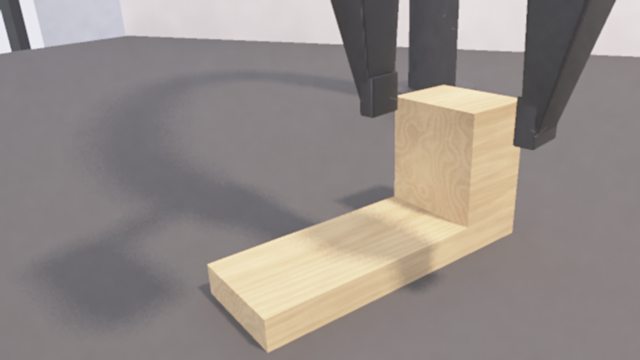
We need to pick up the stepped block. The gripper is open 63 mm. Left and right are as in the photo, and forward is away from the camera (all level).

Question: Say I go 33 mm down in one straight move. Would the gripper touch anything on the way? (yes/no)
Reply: no
